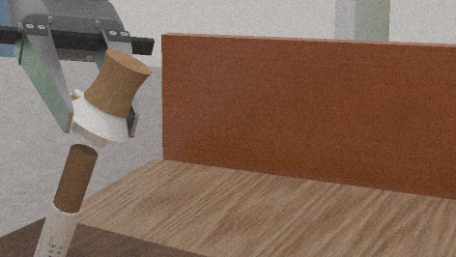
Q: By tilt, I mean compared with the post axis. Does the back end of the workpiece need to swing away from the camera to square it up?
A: No
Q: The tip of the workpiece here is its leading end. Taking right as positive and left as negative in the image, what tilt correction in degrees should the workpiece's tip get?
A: 9°
